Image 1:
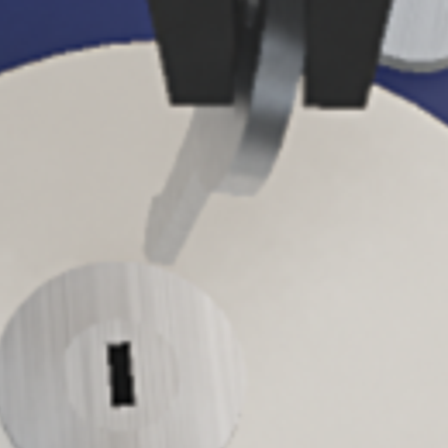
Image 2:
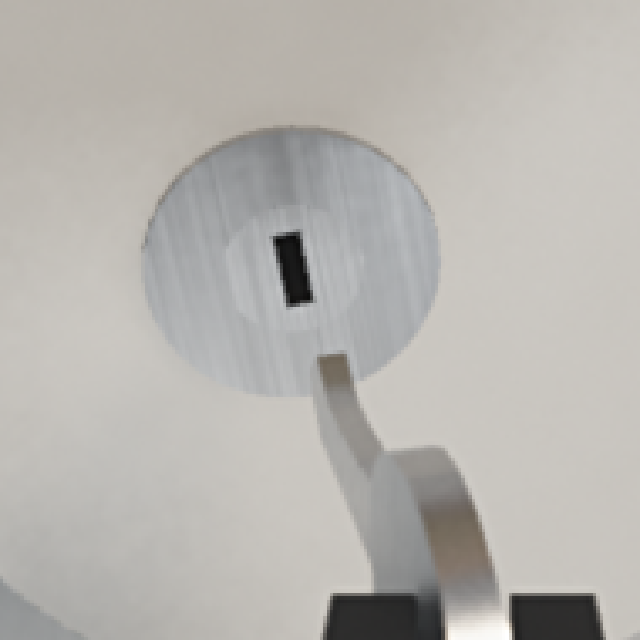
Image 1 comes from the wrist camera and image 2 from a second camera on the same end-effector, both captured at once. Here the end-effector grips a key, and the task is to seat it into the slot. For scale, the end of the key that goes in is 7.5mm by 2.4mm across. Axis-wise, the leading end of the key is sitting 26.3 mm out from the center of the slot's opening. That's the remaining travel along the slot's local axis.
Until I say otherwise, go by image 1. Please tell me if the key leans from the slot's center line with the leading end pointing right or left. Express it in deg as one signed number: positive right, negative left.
-8

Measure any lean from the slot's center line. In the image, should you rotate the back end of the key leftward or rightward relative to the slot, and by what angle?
Leftward, 8°

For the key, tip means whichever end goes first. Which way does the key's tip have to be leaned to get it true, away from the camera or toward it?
Away

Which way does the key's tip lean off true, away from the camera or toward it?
Toward

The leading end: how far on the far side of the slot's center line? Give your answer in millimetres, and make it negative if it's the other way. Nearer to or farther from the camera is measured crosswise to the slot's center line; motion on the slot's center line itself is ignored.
3

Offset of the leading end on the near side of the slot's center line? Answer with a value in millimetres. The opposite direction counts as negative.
-3

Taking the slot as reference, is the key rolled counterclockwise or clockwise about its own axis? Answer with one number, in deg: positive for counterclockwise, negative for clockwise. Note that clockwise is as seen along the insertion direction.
-8

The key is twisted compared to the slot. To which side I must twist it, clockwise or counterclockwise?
Counterclockwise
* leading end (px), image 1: (155, 244)
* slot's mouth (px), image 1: (120, 374)
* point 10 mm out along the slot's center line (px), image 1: (127, 339)
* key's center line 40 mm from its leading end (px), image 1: (265, 21)
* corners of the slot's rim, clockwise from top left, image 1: (105, 342), (130, 341), (136, 406), (111, 408)
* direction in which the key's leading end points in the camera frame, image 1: [-0.28, 0.47, 0.84]
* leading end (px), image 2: (325, 377)
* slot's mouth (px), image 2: (293, 269)
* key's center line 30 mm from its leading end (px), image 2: (417, 591)
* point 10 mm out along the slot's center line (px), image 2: (298, 319)
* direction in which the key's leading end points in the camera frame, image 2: [-0.26, -0.36, 0.90]
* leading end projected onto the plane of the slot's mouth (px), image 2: (307, 237)
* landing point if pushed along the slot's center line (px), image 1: (135, 348)
